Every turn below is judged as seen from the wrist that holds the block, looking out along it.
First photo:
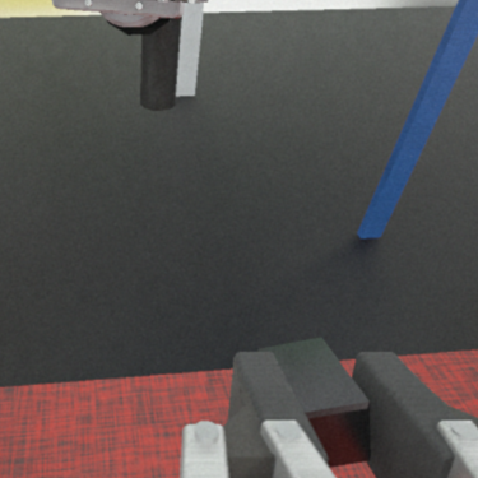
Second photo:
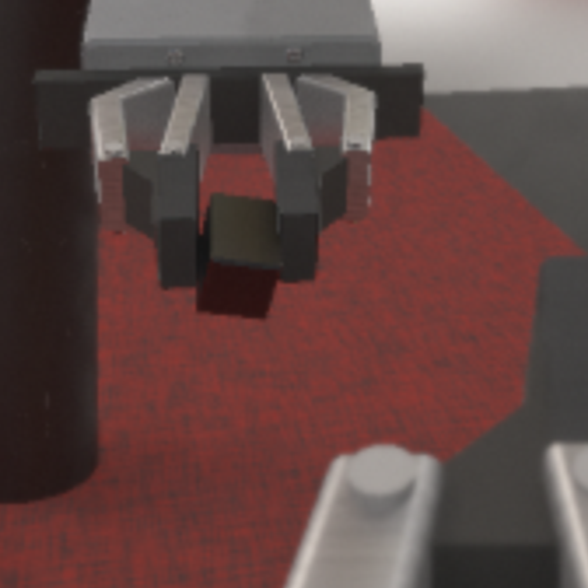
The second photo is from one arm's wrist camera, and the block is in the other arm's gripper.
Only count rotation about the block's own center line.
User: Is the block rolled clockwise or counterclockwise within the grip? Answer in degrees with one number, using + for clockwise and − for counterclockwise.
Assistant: -13
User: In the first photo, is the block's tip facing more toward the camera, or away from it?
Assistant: Away
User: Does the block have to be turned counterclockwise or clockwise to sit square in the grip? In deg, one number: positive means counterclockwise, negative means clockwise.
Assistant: -13
